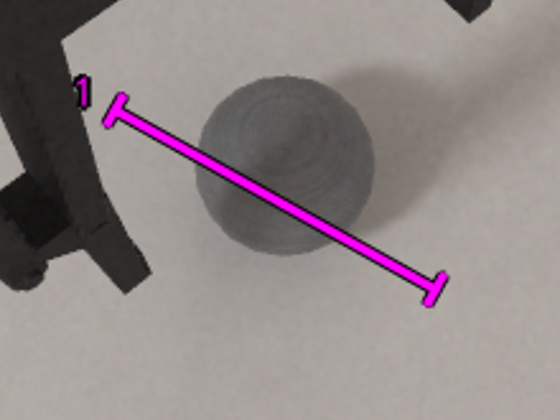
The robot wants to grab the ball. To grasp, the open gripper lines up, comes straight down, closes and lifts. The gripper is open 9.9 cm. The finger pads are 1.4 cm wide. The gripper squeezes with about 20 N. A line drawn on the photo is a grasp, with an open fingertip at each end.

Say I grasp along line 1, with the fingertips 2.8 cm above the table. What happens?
It's held firmly, and lifts cleanly.
